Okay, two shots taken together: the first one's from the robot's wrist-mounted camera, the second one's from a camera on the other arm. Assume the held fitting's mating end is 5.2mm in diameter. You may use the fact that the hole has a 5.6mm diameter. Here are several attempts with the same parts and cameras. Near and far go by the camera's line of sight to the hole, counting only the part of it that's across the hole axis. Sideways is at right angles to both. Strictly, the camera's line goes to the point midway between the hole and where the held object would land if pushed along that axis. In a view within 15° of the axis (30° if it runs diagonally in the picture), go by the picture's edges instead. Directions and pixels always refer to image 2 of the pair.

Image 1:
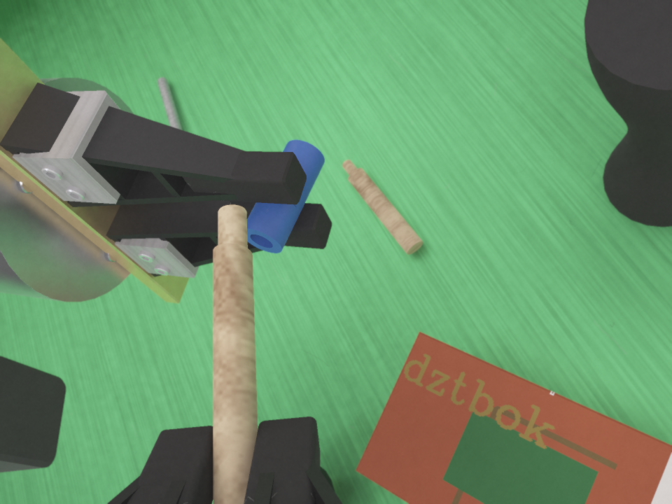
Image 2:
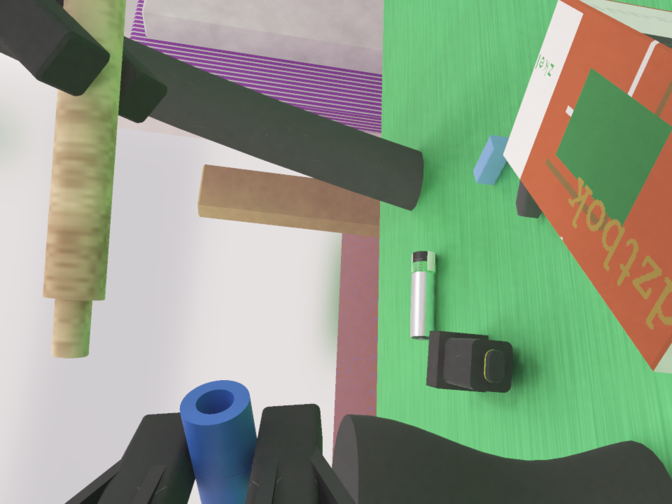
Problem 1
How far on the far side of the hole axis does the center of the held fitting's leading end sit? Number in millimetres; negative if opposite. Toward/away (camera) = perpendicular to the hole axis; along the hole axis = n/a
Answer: +14.6
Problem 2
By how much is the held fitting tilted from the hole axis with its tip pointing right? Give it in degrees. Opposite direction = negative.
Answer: -17
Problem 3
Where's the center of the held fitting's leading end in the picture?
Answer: [69, 355]
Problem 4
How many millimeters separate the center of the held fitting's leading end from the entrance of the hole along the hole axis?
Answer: 5.5 mm

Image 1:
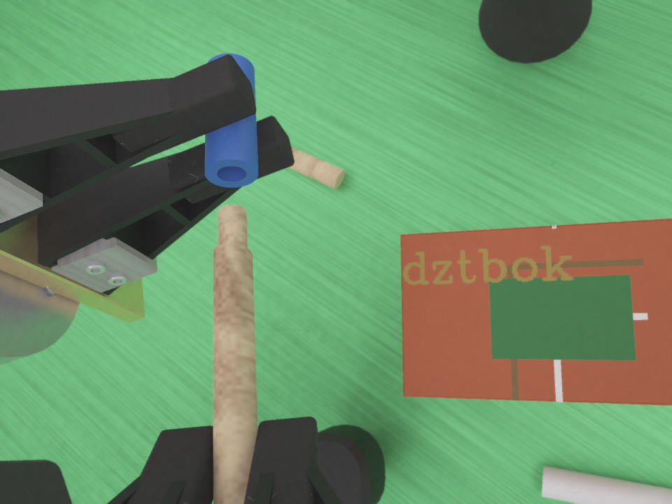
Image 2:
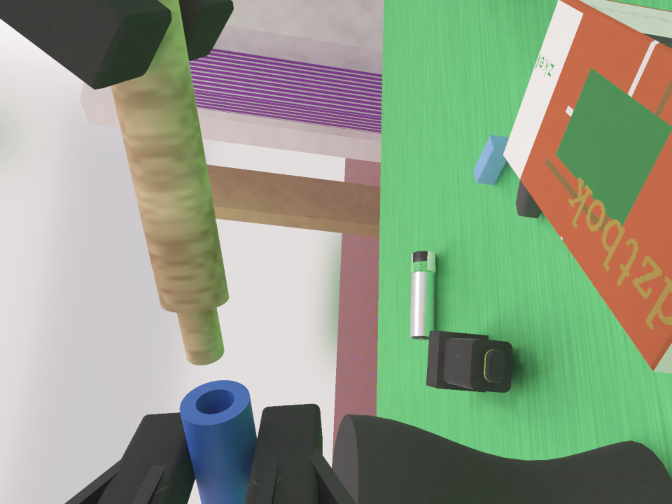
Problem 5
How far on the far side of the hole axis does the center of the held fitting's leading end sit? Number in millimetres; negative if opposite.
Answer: 0.0
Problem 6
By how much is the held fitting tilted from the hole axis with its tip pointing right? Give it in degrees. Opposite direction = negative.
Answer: 0
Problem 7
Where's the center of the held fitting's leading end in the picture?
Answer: [205, 354]
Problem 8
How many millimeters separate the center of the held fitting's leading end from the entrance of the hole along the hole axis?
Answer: 8.0 mm

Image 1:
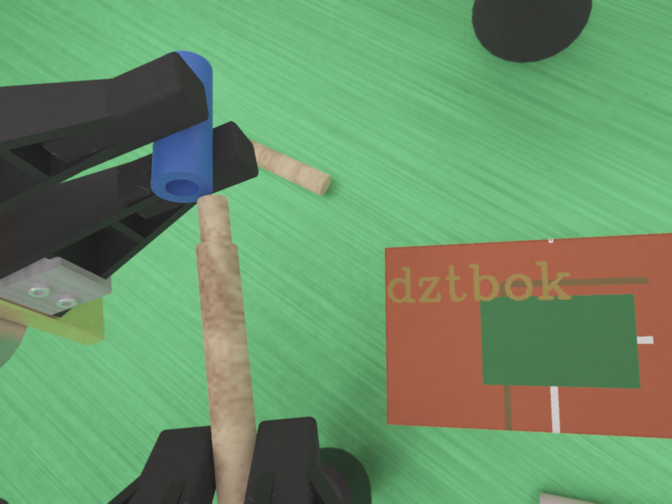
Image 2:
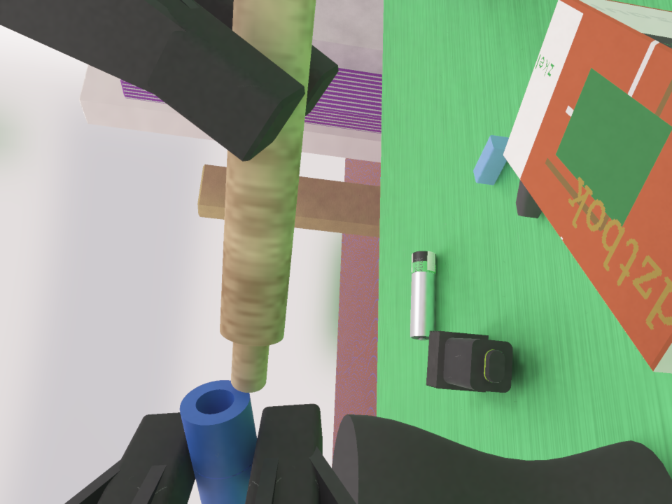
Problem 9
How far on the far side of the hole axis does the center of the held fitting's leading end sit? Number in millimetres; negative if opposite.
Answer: +2.0
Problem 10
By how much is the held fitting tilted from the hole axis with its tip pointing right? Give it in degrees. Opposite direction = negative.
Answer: -11
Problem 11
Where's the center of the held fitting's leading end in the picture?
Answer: [248, 382]
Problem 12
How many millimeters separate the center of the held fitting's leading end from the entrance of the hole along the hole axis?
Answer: 0.6 mm

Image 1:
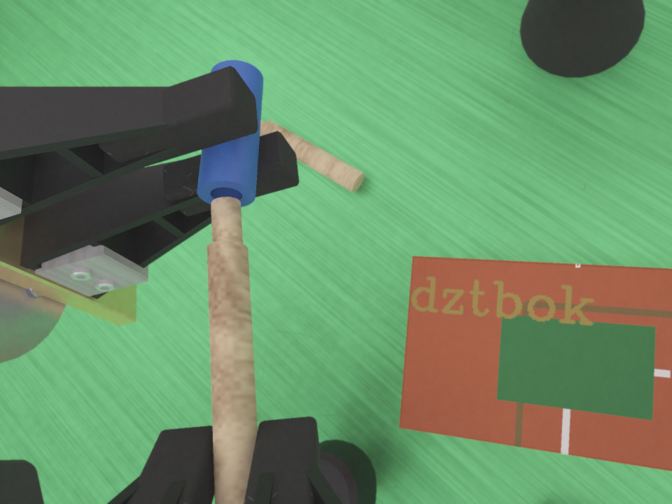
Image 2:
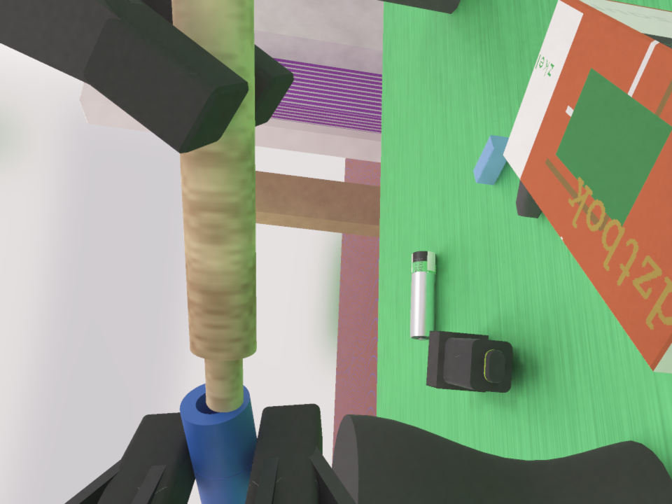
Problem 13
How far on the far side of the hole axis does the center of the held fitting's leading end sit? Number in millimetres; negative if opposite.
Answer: -1.3
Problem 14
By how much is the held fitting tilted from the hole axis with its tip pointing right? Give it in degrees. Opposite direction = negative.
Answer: -8
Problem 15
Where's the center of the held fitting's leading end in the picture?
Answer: [225, 401]
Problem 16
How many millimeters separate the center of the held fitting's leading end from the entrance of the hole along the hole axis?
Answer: 0.5 mm

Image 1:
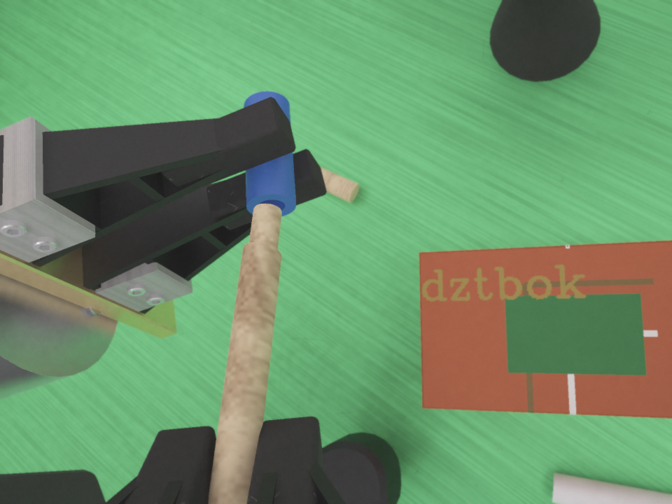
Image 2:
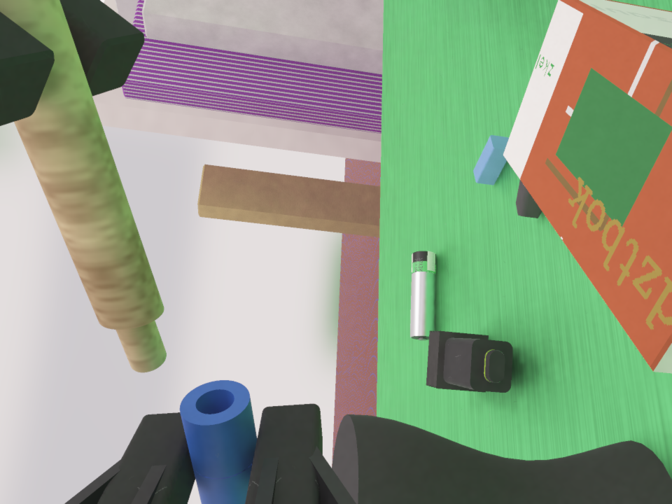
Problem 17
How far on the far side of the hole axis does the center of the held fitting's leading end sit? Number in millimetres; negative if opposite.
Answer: +5.7
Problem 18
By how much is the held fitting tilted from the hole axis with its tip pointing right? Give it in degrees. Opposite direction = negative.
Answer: +5
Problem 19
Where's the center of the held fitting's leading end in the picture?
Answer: [149, 360]
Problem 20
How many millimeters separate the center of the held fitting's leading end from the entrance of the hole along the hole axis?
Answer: 5.9 mm
